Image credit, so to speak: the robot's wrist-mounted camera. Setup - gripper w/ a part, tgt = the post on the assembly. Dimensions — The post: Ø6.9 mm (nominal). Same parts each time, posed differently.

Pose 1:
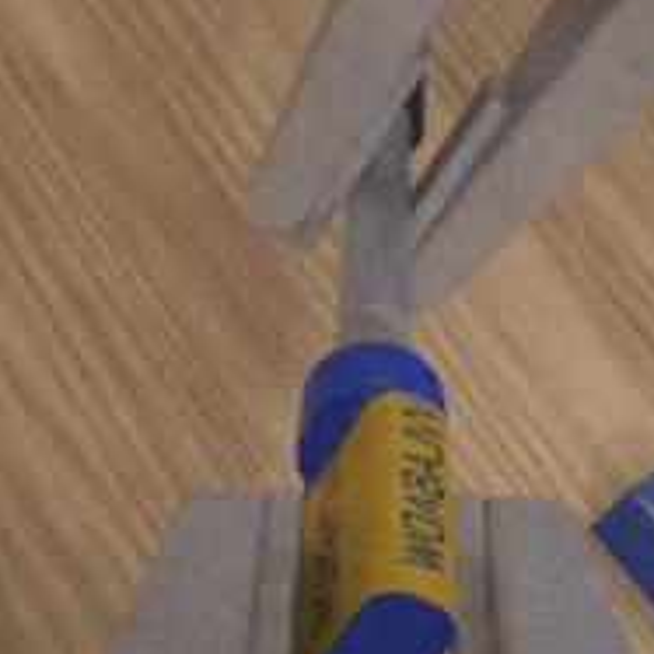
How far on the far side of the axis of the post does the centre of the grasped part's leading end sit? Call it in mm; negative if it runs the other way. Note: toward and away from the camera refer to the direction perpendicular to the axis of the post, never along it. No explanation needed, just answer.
0.0
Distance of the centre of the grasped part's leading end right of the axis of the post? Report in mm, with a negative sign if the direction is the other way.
0.0
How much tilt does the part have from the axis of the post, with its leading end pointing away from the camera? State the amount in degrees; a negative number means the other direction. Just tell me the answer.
0
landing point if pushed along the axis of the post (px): (374, 339)
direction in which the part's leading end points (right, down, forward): [0.02, -0.63, 0.78]

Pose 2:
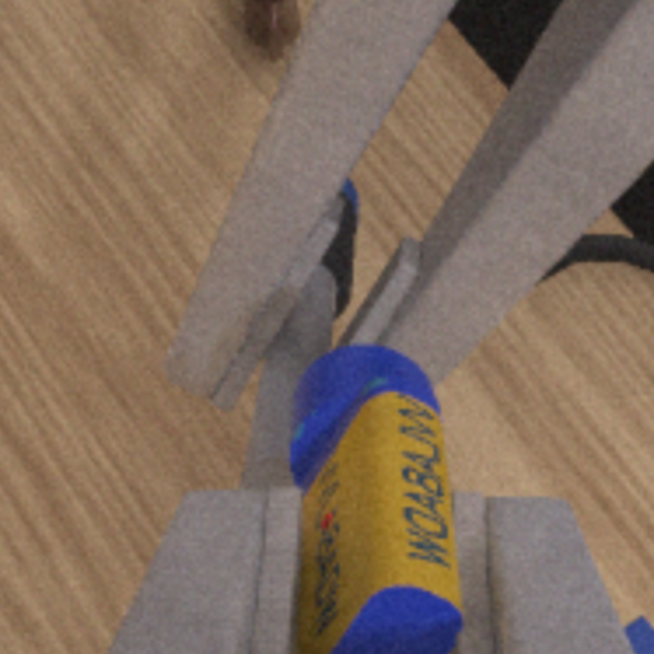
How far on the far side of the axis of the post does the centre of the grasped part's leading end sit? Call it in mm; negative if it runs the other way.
-9.9
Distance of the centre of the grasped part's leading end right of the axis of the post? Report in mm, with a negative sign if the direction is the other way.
6.5
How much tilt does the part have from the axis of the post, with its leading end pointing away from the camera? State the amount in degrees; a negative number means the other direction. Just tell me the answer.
-5
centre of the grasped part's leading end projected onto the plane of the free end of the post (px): (364, 396)
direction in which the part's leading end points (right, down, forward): [-0.01, -0.61, 0.79]

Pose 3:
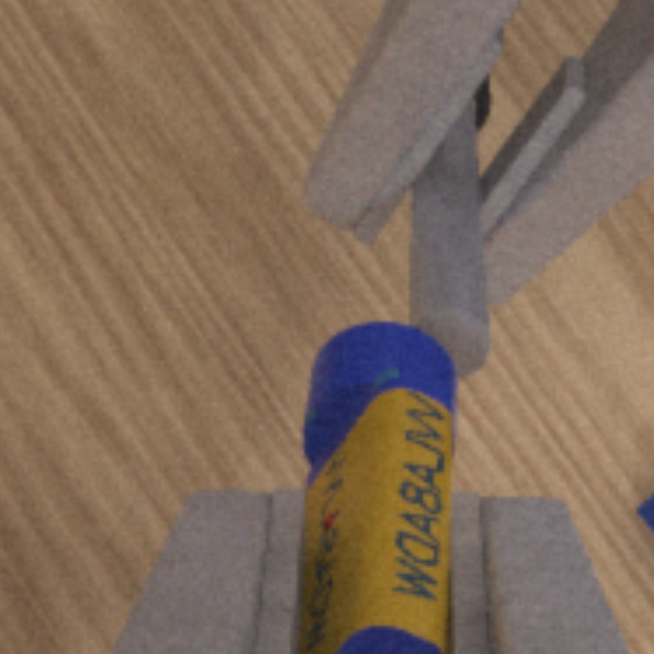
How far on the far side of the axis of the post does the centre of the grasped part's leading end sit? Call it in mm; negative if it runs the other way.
0.7
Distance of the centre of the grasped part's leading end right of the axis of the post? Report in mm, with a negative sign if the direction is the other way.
-5.4
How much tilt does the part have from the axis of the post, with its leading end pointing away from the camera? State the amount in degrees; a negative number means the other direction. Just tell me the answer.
-5
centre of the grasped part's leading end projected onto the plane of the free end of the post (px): (385, 352)
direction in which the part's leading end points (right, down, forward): [0.07, -0.72, 0.69]
